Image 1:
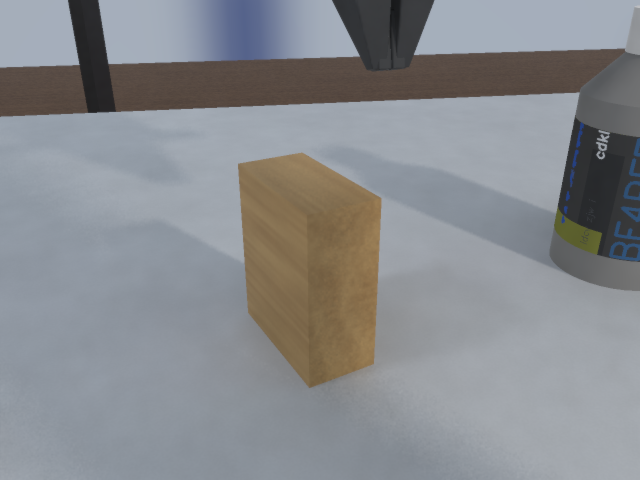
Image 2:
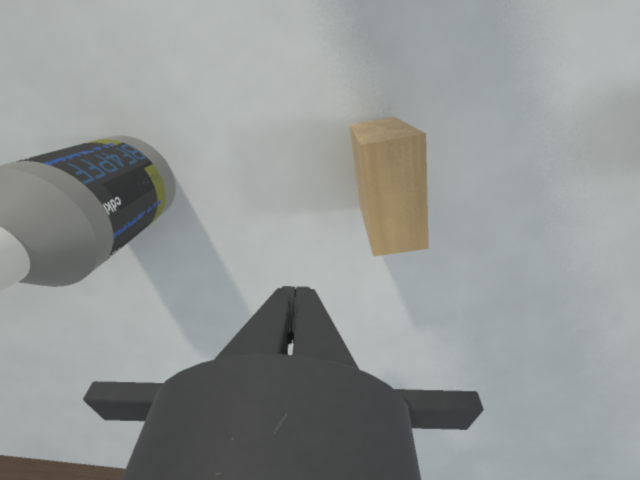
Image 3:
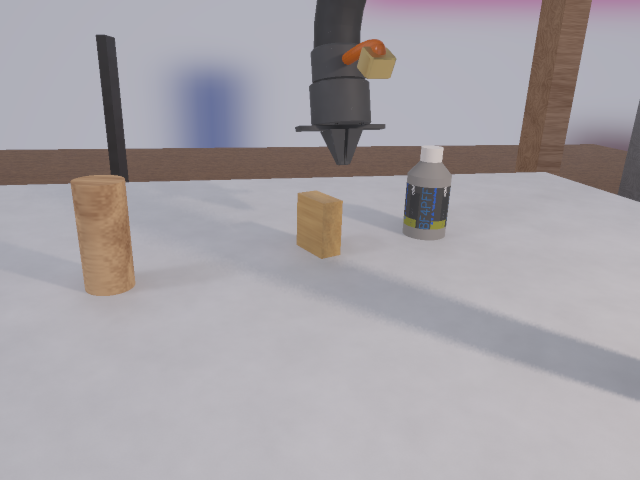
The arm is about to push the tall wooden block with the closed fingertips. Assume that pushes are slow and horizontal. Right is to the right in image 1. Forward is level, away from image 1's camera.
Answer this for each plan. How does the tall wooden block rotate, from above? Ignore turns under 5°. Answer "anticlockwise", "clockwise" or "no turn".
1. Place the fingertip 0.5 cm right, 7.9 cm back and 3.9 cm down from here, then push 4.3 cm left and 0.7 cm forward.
clockwise
